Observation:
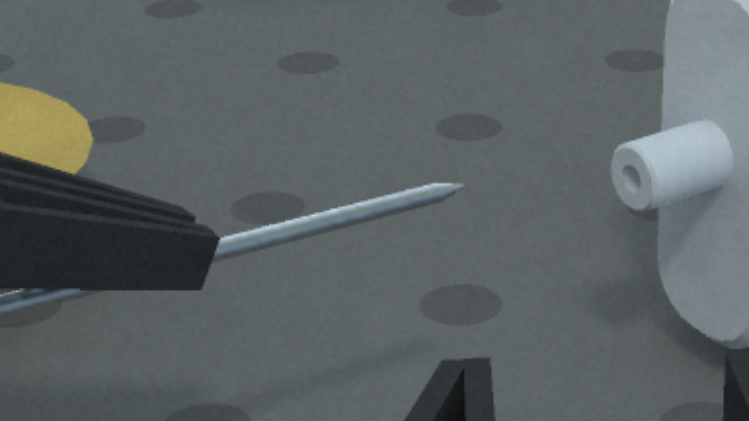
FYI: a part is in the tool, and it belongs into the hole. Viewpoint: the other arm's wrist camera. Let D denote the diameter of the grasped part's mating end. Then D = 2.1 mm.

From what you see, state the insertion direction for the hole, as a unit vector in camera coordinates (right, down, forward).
[0.82, -0.25, 0.51]
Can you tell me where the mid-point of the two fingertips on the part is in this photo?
(191, 248)
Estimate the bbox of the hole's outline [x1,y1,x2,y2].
[622, 164, 640, 192]
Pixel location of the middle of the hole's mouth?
(631, 178)
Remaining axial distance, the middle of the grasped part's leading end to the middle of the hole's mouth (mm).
20.8 mm
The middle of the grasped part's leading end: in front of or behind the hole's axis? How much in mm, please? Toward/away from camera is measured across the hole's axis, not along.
0.3 mm behind
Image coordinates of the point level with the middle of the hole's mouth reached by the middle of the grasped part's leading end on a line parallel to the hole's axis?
(616, 138)
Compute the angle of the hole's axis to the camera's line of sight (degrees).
54
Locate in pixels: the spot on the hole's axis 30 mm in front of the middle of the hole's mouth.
(405, 252)
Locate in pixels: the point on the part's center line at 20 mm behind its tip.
(296, 229)
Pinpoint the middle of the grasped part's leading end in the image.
(463, 185)
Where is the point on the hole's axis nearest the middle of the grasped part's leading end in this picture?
(478, 228)
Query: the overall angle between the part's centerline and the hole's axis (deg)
2
